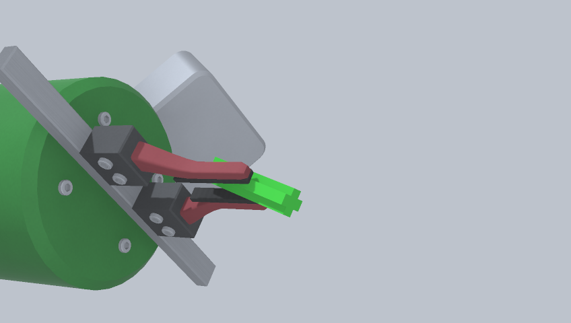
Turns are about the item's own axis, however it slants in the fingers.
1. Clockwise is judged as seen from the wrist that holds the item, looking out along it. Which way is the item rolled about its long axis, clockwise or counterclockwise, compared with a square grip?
Clockwise
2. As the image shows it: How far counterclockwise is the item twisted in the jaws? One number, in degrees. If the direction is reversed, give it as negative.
21
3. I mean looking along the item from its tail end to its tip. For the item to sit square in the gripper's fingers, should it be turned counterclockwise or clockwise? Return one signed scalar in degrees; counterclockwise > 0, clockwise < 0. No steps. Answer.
21
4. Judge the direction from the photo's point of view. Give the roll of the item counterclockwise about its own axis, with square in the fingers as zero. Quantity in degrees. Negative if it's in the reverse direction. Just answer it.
21
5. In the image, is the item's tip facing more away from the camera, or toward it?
Toward
